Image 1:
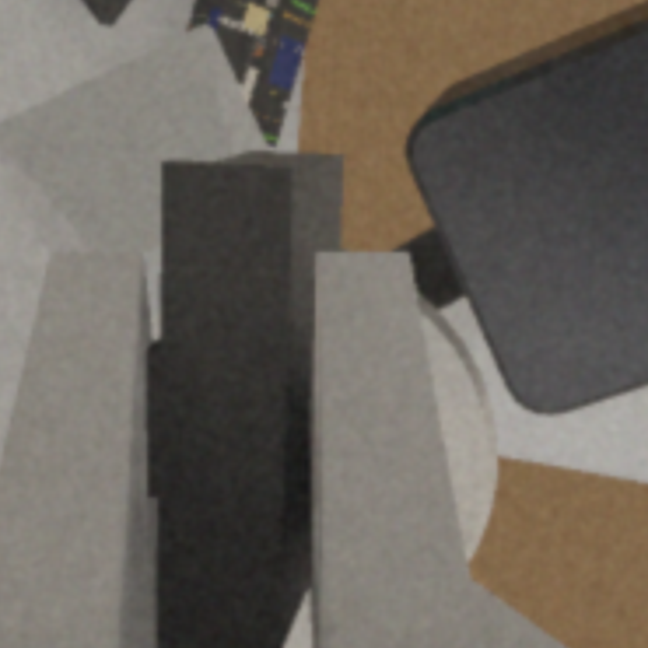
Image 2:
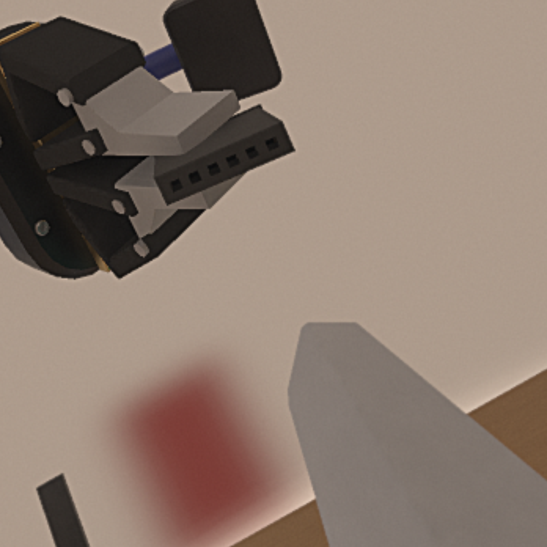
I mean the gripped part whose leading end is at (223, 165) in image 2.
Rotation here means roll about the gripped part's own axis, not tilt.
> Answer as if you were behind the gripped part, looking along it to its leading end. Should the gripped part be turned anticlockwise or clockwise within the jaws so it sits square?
Anticlockwise

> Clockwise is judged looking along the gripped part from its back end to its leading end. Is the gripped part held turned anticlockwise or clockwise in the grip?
Clockwise

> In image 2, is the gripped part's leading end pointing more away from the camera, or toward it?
Toward

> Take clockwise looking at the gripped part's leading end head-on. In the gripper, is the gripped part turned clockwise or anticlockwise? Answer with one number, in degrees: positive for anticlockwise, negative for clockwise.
2
